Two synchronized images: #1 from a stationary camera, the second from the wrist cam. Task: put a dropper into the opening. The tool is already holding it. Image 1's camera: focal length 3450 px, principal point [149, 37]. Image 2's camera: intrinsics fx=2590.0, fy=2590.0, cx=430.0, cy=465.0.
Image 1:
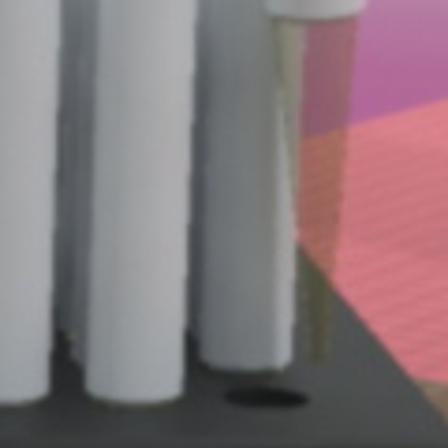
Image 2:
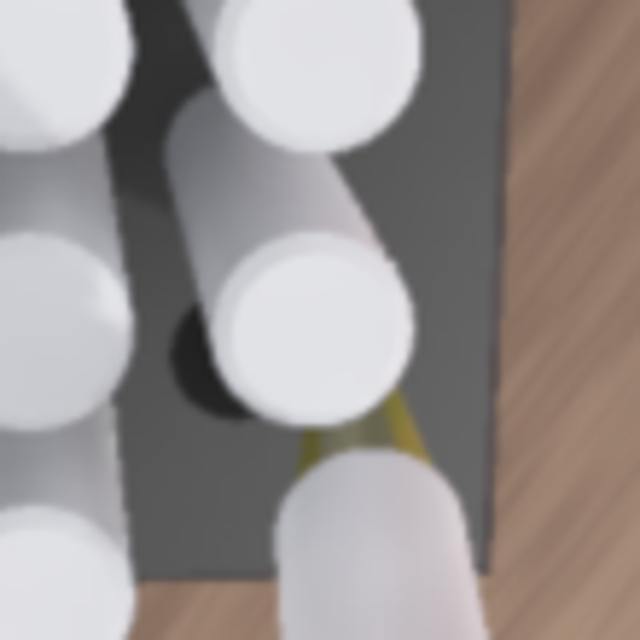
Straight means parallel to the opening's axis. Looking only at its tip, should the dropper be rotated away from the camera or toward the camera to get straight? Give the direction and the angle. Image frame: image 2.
Away from the camera, 4°
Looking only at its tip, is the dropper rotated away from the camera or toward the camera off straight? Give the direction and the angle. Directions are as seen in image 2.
Toward the camera, 4°
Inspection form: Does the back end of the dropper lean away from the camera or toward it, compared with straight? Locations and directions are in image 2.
The back end leans 4° away from the camera.
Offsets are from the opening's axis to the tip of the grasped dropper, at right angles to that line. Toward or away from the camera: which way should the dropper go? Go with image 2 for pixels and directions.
Away from the camera
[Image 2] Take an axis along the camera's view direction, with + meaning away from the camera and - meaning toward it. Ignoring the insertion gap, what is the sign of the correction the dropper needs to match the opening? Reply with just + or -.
+
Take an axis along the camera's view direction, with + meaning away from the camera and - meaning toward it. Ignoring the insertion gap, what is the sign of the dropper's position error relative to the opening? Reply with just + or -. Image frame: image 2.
-
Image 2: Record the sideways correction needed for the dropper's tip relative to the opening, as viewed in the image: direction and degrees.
Left, 6°
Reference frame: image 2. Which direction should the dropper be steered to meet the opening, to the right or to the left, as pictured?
It should be steered to the left.
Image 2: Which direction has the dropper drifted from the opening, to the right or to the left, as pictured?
It has drifted to the right.
